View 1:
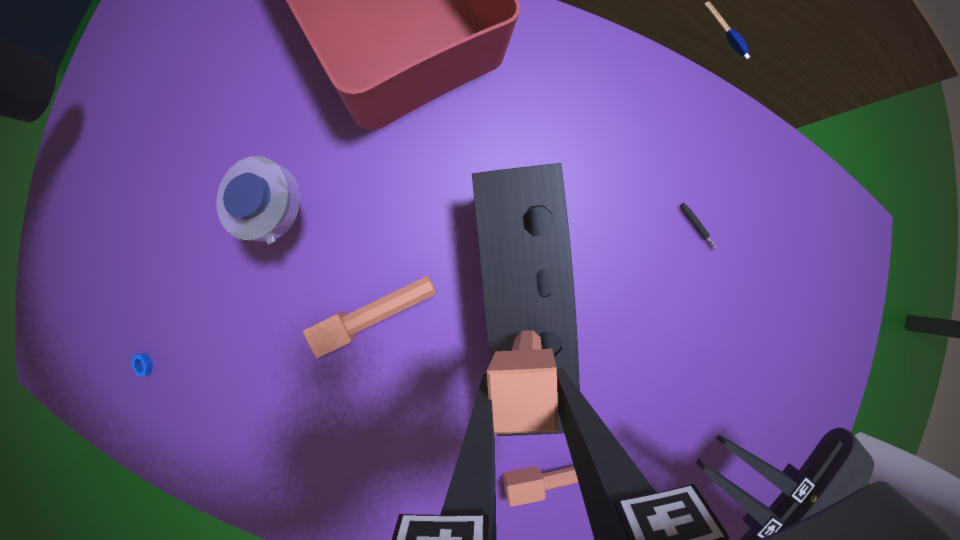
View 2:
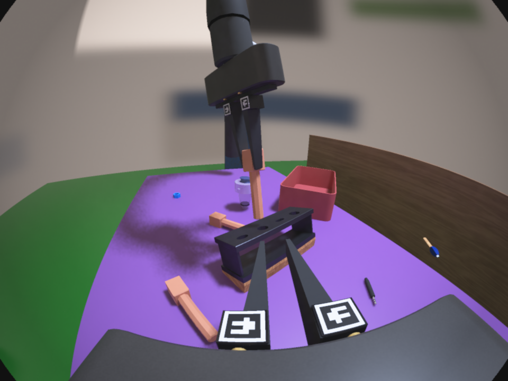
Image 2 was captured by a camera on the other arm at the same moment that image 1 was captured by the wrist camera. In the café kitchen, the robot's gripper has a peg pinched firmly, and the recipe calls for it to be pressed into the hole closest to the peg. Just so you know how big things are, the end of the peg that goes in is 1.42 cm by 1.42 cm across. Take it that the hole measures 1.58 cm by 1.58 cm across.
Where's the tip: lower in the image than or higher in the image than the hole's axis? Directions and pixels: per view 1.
higher

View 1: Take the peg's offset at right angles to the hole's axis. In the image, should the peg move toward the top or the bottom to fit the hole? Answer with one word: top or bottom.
bottom

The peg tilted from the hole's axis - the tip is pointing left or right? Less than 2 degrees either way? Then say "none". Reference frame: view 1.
left

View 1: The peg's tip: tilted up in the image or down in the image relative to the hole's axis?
down

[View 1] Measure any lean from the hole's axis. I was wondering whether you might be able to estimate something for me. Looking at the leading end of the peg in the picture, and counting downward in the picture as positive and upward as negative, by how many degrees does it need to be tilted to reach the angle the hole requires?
-3°

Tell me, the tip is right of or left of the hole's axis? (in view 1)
left

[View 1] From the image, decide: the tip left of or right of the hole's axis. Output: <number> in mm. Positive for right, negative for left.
-11

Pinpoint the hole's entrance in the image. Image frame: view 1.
(548, 344)

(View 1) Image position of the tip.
(528, 342)

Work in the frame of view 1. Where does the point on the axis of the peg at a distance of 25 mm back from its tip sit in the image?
(527, 352)

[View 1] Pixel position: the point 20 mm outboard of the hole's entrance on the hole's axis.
(548, 353)

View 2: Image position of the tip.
(258, 218)

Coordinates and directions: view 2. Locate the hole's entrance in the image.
(262, 227)

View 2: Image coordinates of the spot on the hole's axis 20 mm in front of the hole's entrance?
(260, 214)

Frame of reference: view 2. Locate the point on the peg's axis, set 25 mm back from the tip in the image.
(257, 201)

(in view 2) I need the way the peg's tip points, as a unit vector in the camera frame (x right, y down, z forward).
[0.10, 0.98, 0.15]

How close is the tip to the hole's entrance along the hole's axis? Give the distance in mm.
12 mm

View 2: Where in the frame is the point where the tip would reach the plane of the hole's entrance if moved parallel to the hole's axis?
(259, 225)

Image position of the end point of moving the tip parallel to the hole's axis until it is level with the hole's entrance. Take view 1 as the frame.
(529, 338)
